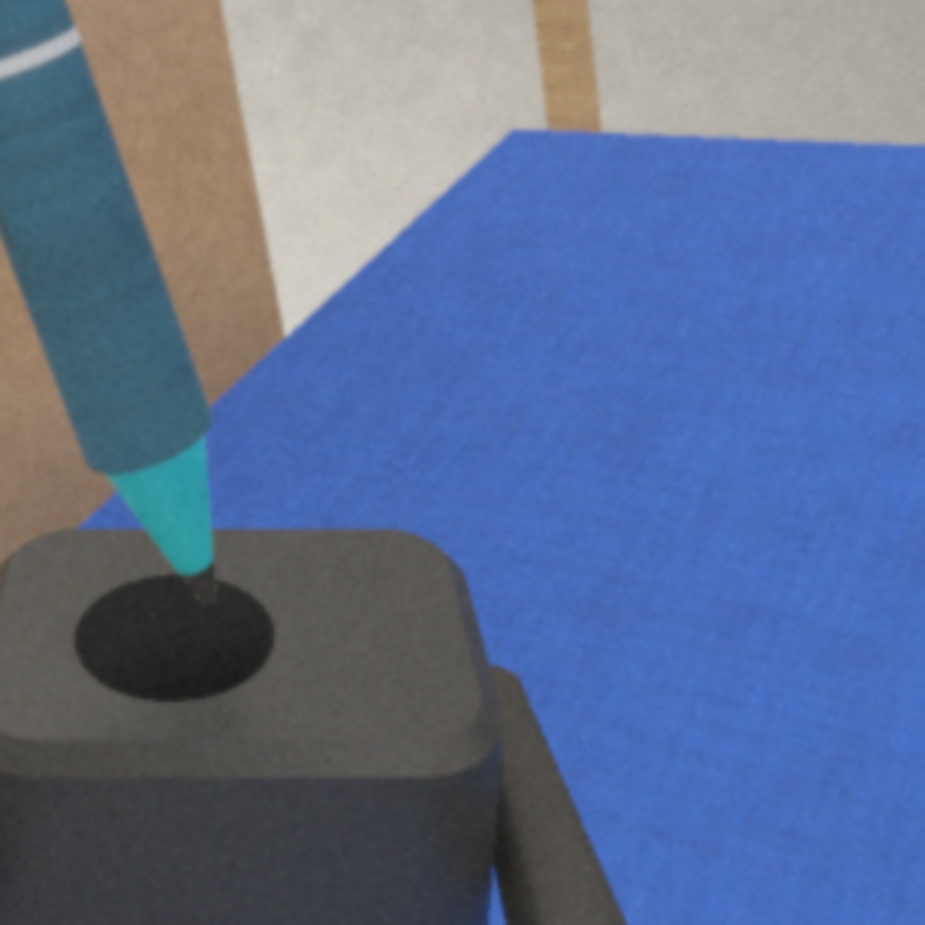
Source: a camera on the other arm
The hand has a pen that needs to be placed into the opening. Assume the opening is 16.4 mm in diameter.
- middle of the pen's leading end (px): [209, 603]
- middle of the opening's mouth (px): [174, 633]
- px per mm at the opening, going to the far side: 7.8
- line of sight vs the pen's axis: 59.4°
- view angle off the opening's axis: 53.3°
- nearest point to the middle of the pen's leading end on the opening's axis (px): [174, 597]
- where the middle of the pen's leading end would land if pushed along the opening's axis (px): [209, 639]
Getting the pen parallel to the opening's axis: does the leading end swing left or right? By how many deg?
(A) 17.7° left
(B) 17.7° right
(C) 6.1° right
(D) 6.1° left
A
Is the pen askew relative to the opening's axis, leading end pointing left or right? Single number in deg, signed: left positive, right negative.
-17.7
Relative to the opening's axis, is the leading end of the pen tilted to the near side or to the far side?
near side
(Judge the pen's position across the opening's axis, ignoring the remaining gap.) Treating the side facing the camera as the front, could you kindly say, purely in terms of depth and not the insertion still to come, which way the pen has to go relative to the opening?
Toward the back
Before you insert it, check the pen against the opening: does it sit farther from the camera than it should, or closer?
Closer
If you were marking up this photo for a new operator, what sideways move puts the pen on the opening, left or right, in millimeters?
Left, 2.8 mm
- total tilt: 18.1°
